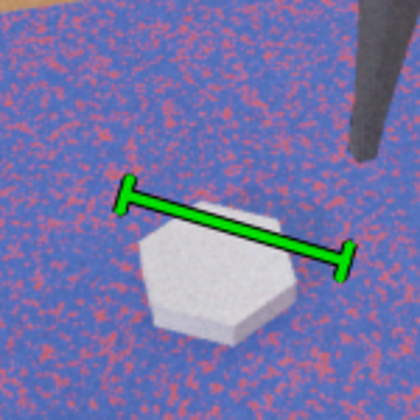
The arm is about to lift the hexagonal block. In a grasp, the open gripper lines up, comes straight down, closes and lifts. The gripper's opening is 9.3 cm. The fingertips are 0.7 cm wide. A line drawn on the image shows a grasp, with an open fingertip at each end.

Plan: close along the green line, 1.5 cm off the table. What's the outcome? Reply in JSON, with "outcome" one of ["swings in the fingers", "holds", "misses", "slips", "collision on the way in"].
{"outcome": "misses"}
